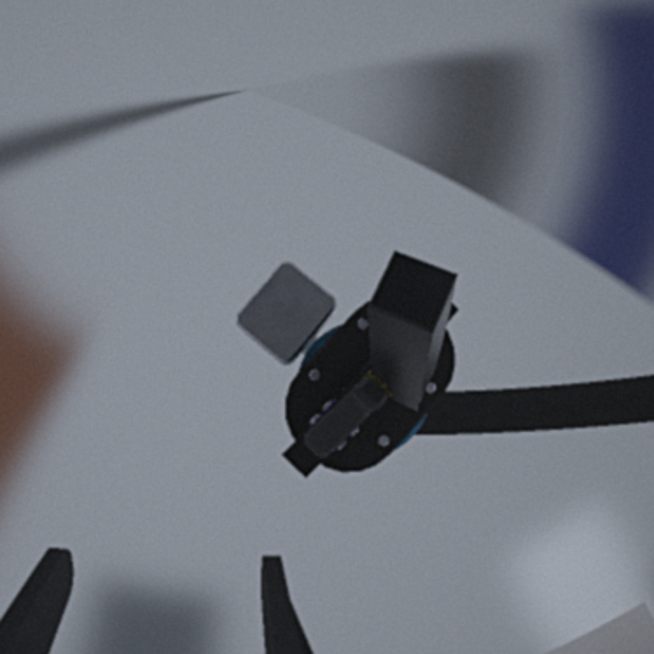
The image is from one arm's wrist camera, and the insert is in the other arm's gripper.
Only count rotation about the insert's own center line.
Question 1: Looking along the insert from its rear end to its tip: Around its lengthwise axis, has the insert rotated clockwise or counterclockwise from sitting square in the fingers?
clockwise
